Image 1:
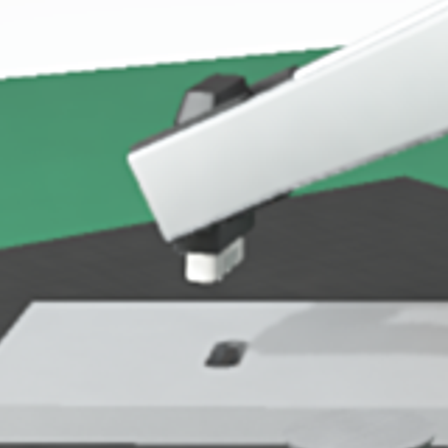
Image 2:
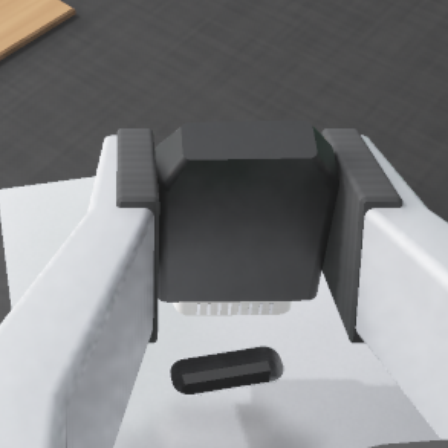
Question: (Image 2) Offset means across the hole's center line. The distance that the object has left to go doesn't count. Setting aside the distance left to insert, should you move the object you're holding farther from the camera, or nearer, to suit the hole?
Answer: Nearer

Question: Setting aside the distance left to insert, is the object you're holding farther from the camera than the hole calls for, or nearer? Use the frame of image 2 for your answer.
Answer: Farther

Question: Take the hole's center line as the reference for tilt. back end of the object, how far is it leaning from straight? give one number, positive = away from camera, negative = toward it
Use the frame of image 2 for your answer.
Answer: -3°

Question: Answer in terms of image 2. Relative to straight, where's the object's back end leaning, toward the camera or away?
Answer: It's leaning toward the camera.

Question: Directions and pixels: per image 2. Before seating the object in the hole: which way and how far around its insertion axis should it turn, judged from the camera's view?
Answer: counterclockwise 10°

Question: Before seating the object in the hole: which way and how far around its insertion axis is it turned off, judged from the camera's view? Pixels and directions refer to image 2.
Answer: clockwise 10°

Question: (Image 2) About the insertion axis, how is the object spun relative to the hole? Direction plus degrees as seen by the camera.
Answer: CW 10°
